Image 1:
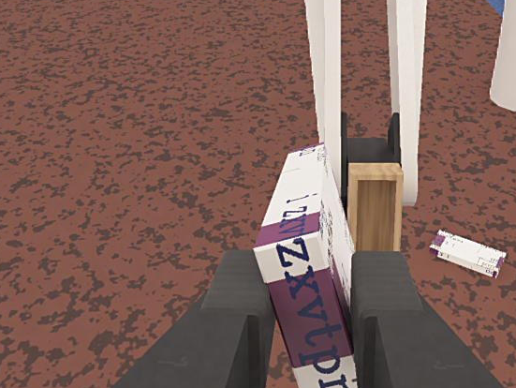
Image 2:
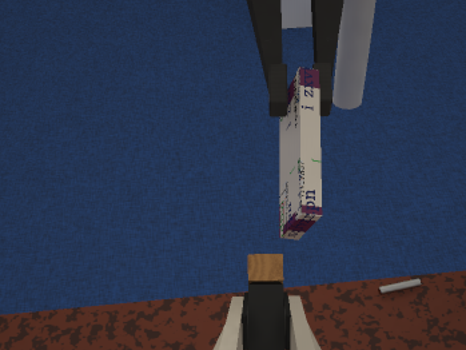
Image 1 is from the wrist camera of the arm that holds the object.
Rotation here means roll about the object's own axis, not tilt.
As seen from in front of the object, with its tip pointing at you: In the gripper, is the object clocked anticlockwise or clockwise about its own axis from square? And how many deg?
clockwise, 16 degrees
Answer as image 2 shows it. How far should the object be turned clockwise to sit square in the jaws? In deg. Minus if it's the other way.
-16
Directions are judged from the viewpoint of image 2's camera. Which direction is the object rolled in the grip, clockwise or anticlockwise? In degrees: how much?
clockwise, 16 degrees
